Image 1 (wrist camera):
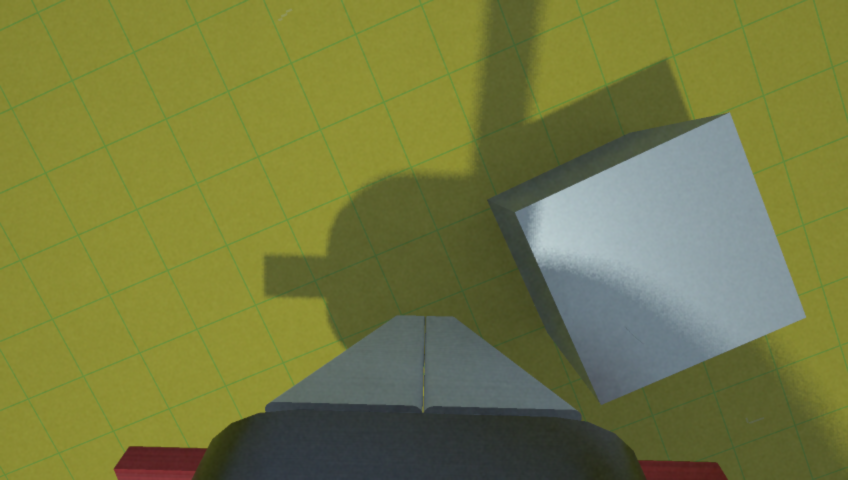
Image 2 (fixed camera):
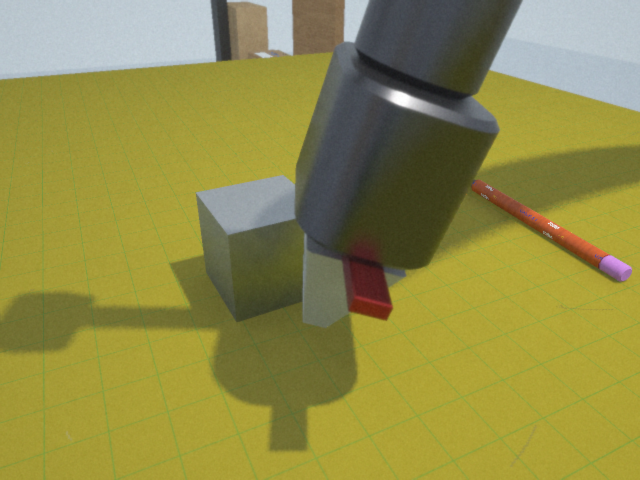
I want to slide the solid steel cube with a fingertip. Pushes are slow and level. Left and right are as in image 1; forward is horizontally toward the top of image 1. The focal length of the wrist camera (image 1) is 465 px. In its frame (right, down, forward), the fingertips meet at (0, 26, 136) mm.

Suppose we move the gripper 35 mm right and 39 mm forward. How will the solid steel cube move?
It slides, and turns clockwise by about 20° (seen from above).
